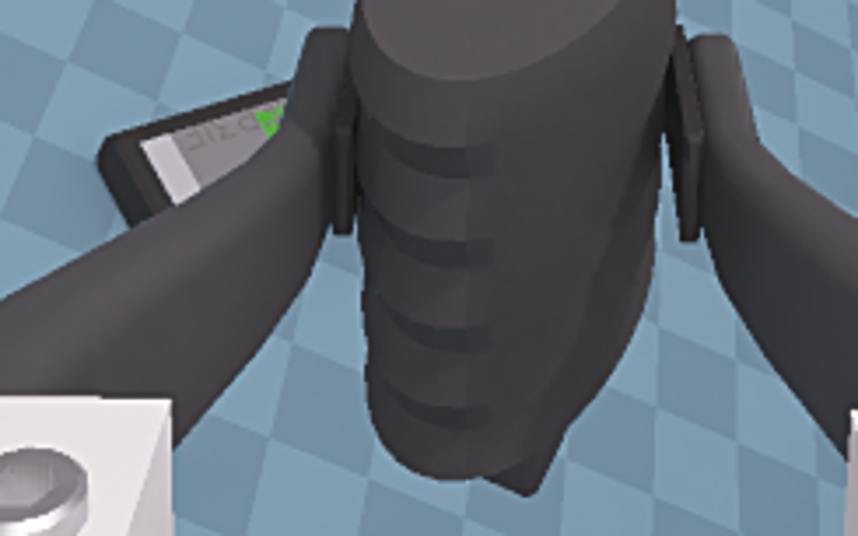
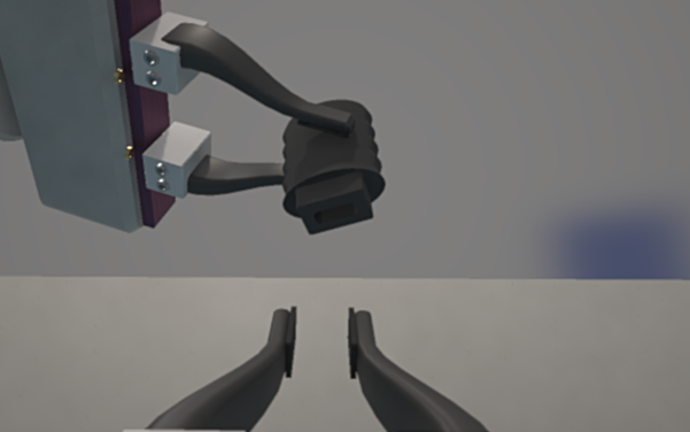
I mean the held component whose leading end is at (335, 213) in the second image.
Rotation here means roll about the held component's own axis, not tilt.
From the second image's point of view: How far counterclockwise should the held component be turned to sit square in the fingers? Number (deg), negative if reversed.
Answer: -24
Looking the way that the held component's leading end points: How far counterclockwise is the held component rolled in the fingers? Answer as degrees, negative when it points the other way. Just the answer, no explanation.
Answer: -24
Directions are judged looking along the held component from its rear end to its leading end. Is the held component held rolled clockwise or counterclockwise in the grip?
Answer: clockwise
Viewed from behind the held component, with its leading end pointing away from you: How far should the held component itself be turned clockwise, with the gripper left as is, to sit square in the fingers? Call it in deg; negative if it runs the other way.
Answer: -24
